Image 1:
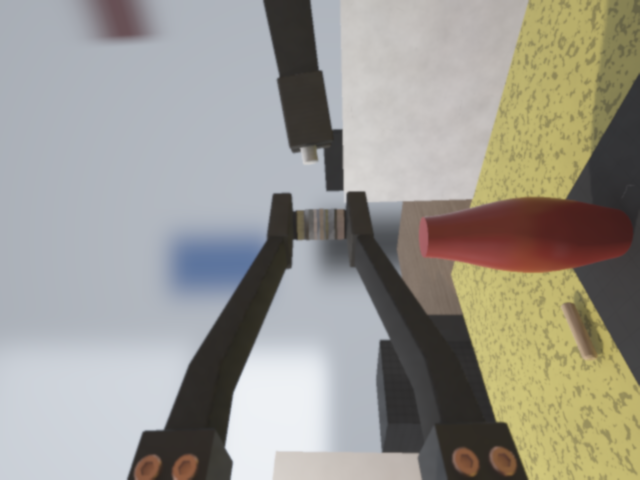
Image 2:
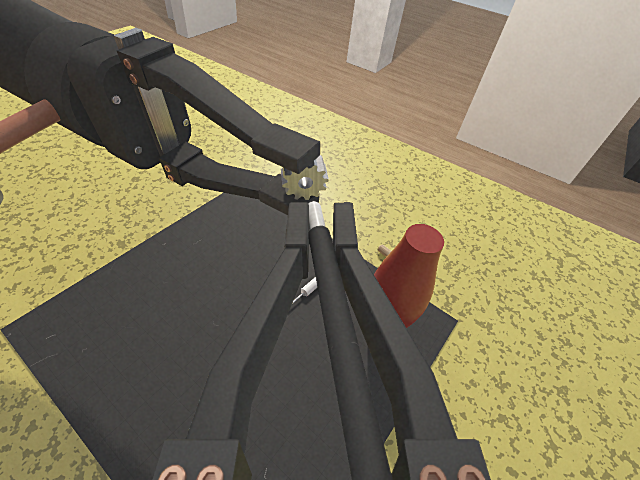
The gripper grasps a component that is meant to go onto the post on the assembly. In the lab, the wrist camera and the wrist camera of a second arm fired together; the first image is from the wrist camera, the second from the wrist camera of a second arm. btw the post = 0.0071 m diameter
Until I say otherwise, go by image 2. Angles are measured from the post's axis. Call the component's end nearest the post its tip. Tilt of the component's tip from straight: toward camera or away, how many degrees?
Away, 9°
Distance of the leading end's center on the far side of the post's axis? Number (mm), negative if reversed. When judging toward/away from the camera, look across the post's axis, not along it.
0
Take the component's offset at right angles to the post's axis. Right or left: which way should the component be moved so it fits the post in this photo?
right
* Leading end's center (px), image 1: x=319, y=210
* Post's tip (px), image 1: x=311, y=162
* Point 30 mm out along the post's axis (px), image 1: x=322, y=227
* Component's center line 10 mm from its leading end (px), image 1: x=320, y=232
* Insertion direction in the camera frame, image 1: [-0.18, -0.98, -0.02]
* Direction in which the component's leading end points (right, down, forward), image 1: [-0.02, -1.00, -0.02]
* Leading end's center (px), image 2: x=305, y=183
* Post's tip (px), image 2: x=313, y=207
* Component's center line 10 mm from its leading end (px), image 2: x=303, y=170
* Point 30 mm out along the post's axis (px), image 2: x=306, y=175
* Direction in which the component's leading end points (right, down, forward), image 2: [0.13, 0.76, -0.64]
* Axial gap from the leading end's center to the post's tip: 22 mm
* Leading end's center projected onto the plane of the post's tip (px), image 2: x=310, y=207
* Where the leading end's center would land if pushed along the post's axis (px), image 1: x=310, y=162
